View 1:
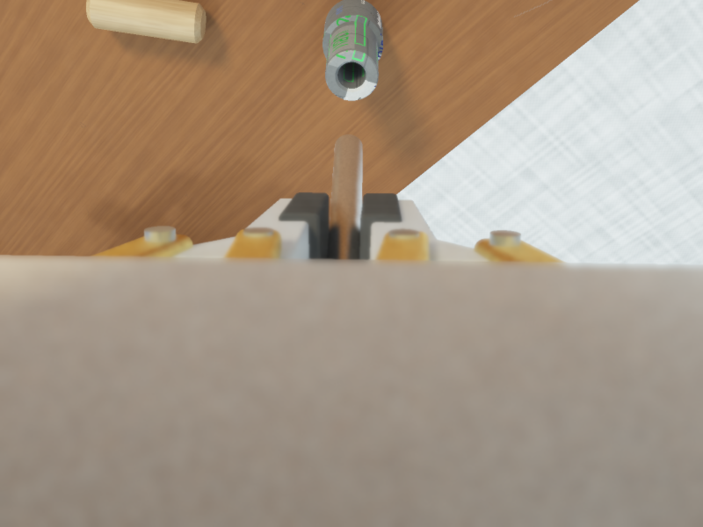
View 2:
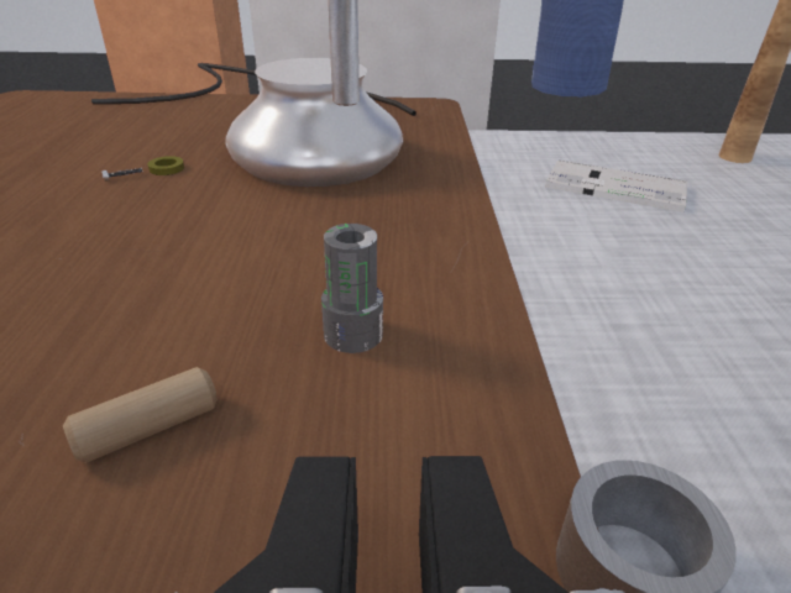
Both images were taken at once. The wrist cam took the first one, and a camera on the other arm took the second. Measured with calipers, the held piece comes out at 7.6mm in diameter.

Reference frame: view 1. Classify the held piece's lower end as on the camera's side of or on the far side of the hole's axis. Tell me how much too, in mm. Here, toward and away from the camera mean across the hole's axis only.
0.0 mm

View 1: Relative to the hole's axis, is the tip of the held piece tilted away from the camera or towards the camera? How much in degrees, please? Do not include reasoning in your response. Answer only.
0.0°

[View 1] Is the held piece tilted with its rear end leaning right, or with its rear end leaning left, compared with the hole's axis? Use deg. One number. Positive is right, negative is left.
0.0

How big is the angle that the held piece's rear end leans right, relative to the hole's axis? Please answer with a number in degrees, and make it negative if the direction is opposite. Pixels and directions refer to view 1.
0.0
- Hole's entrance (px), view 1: (351, 76)
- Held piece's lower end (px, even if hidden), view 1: (348, 145)
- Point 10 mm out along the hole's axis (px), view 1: (351, 91)
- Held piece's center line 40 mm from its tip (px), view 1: (345, 238)
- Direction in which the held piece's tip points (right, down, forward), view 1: [0.02, -0.67, 0.75]
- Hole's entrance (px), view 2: (350, 235)
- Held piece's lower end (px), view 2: (346, 102)
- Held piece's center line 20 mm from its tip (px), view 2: (343, 24)
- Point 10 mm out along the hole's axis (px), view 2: (349, 206)
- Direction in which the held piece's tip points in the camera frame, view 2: [-0.02, 0.82, 0.57]
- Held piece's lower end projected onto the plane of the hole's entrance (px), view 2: (350, 235)
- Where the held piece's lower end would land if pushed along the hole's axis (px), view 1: (351, 76)
